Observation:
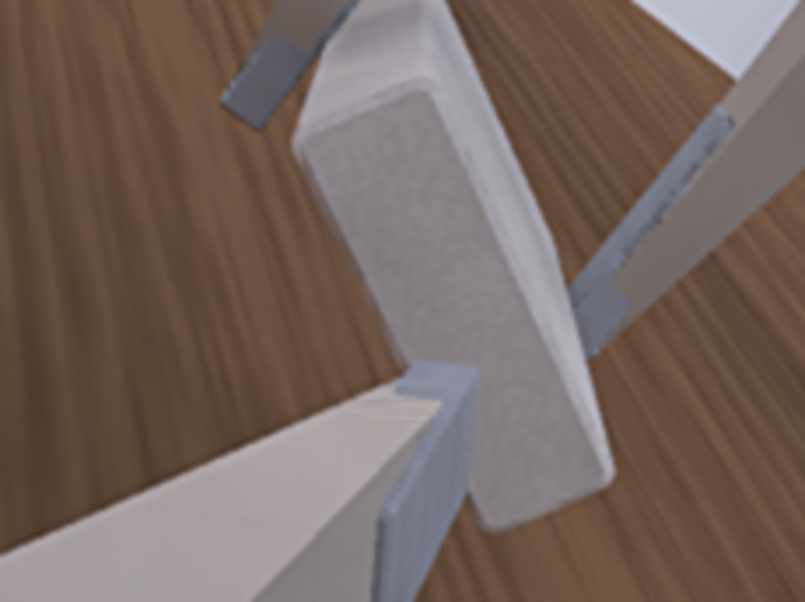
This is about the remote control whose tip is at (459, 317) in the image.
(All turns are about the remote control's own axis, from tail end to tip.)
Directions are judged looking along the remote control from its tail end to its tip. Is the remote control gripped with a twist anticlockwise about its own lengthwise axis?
Yes
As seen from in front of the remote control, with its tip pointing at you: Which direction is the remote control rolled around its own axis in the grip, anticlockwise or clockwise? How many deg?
Clockwise, 28°
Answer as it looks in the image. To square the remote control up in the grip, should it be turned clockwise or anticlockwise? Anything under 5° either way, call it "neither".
Anticlockwise
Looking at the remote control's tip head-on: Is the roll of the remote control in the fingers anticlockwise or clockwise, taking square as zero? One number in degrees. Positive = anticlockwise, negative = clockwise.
-28
